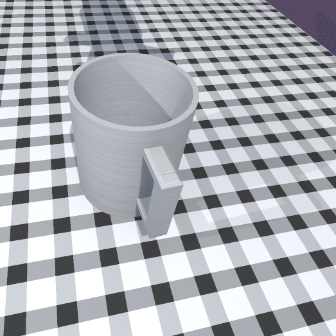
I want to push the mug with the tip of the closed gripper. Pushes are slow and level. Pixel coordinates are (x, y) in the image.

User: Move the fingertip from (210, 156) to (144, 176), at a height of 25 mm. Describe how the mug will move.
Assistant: It slides, and turns clockwise by about 30° (seen from above).

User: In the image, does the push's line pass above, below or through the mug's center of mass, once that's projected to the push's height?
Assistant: Below it

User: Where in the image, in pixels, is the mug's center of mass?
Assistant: (131, 150)

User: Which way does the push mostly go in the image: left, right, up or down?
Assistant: left
